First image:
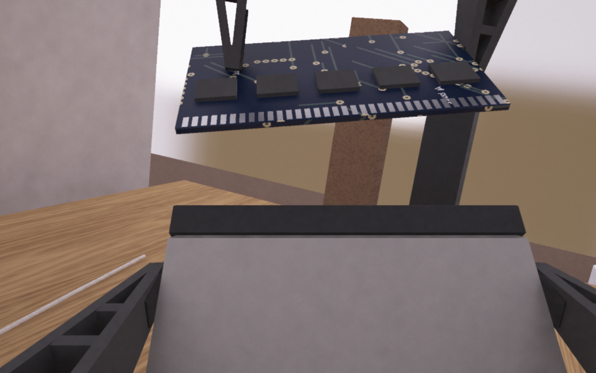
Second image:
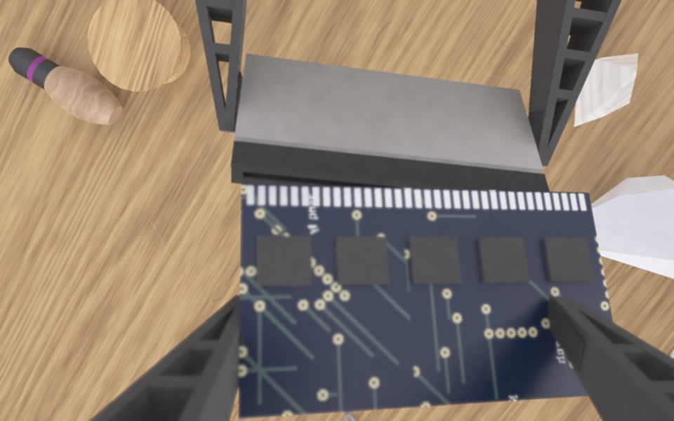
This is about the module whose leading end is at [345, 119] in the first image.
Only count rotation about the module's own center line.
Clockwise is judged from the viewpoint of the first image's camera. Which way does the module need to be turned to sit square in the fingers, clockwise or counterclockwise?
Clockwise
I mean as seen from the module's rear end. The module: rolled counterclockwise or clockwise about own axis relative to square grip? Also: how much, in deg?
12 deg clockwise
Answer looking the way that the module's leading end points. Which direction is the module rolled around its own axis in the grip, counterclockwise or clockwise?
Clockwise
